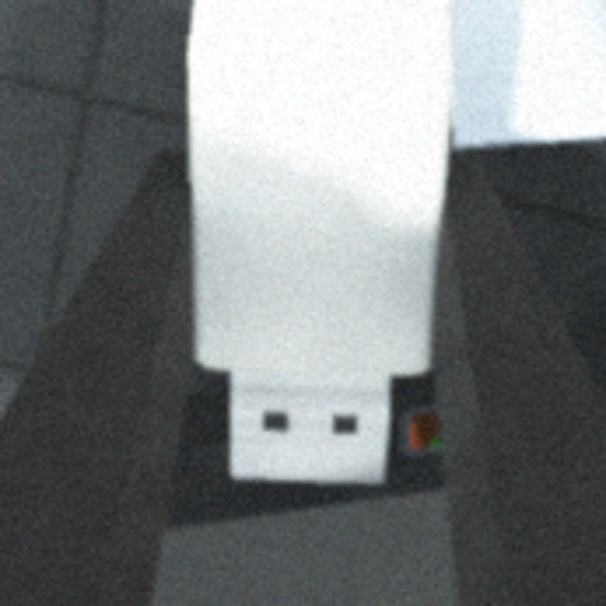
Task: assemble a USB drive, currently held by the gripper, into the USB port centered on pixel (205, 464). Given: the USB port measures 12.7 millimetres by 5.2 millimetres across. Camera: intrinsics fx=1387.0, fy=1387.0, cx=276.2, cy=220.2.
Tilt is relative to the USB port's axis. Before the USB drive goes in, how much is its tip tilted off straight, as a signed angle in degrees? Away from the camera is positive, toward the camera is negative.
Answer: +6°

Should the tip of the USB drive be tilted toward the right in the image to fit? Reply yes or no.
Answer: yes

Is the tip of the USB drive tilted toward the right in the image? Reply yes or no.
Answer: no

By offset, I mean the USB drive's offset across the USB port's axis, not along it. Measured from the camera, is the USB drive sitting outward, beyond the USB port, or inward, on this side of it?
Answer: Inward

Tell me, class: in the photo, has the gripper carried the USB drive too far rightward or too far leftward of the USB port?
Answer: It has carried it too far rightward.

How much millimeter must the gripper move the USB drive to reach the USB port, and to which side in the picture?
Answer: 8.1 mm to the left
